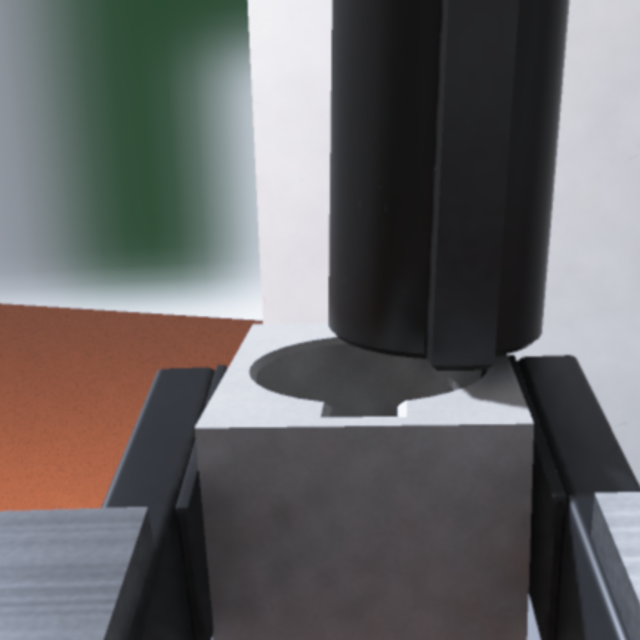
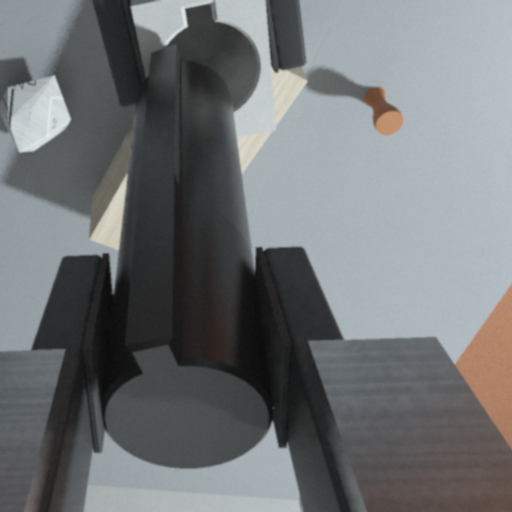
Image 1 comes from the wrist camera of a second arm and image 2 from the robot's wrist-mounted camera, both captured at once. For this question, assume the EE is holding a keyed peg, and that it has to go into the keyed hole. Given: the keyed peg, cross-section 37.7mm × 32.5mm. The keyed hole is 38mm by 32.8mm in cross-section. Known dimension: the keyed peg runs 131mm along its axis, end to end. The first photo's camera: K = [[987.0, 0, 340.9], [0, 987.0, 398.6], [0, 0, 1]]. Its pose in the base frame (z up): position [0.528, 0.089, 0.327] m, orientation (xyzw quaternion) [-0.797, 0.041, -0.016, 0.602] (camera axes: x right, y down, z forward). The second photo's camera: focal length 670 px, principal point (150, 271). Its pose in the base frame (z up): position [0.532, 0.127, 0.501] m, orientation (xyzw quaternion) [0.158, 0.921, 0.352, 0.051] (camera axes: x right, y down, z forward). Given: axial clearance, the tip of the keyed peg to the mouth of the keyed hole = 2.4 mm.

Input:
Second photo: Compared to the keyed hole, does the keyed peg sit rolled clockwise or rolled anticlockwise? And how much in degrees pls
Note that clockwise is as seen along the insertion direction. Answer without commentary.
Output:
Anticlockwise, 8.2°
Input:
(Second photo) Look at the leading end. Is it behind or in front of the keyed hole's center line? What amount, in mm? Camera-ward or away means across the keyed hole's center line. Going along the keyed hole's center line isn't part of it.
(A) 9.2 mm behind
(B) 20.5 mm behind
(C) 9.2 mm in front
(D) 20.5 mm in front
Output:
A
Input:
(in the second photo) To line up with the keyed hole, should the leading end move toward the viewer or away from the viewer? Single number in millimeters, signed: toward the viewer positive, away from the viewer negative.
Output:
+9.2
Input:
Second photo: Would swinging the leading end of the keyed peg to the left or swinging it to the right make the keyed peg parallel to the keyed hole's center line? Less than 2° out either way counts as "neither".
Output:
Left
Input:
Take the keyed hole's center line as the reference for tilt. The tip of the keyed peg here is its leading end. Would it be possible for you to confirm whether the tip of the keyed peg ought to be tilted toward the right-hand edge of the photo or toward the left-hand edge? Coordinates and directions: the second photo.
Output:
It ought to be tilted toward the left-hand edge.
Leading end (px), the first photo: (433, 331)
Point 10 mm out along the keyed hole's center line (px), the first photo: (366, 297)
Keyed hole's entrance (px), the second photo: (208, 72)
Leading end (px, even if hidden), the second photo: (183, 106)
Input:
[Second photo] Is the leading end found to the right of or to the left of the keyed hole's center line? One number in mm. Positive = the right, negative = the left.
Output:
-9.8
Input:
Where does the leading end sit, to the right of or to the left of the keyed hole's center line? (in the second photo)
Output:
Left
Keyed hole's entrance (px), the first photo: (368, 365)
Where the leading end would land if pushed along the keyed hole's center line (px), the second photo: (183, 103)
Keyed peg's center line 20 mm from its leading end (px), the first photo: (440, 199)
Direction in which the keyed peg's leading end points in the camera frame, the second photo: [0.03, -0.64, 0.77]
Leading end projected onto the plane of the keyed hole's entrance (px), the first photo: (433, 347)
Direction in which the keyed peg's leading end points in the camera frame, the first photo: [-0.02, 0.95, 0.32]
